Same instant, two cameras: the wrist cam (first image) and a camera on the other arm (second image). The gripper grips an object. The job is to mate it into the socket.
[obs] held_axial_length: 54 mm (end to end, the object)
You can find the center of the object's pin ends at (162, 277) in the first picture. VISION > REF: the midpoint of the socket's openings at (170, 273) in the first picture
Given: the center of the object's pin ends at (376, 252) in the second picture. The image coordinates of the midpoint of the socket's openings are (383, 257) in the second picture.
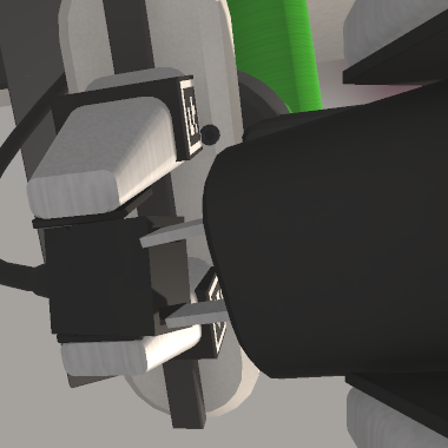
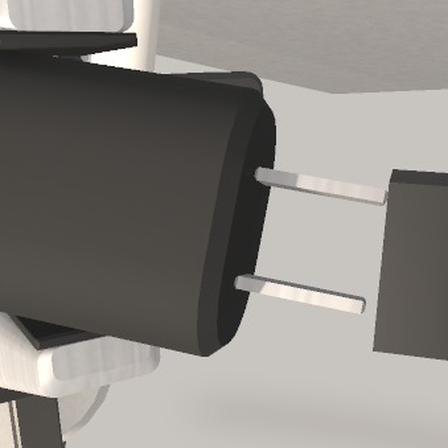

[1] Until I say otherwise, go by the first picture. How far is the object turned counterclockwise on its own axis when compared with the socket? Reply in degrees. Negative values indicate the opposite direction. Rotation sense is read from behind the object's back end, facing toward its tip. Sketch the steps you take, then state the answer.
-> Across its tip, its midline runs from (149, 233) to (176, 320)
Matched to the socket, that would run from (155, 231) to (170, 323)
So it's rolled about 14° counterclockwise
So: 14
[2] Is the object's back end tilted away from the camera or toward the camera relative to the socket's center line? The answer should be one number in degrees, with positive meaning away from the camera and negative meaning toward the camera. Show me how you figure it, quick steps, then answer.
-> If it were straight, the object would be seen about 54° from end-on
It's seen about 55° from end-on
Its back end leans 55 - 54 = 1° away from the camera, so its tip points toward the camera
So: 1
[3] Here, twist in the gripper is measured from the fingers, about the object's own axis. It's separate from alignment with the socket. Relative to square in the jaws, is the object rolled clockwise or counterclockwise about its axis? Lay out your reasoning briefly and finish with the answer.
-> Across its tip, its midline runs from (149, 233) to (176, 320)
Square in the fingers, that would run from (155, 231) to (170, 323)
So it's rolled about 14° counterclockwise
So: counterclockwise
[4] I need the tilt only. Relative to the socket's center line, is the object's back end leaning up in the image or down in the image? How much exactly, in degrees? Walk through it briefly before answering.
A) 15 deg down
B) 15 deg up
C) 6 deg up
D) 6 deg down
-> Tip at (162, 277)
30 mm back along its center line: (358, 242)
If it were straight, that would be at (360, 267)
The difference has a component of 25.3 px up in the image
At about 8.12 px/mm, that's 25.3 / 8.12 = 3.1 mm
Its back end leans asin(3.1 / 30) = 6° that way, so its tip points down in the image
So: C
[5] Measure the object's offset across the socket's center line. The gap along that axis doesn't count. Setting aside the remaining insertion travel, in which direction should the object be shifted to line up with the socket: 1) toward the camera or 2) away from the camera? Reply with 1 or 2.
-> 2
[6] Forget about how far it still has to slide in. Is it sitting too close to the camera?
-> Yes
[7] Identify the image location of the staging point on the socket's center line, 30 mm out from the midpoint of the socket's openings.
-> (361, 263)
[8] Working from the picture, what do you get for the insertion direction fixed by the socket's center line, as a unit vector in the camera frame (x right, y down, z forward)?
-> [-0.80, 0.07, 0.60]
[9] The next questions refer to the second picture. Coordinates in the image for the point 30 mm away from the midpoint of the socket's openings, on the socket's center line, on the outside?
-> (130, 232)
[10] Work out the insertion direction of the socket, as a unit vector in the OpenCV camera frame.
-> [0.97, 0.10, -0.20]
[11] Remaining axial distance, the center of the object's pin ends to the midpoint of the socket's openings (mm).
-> 0.9 mm
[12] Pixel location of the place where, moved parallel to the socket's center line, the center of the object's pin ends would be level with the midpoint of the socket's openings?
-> (384, 253)
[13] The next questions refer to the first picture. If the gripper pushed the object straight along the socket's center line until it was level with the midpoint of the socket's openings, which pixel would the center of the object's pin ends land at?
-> (158, 277)
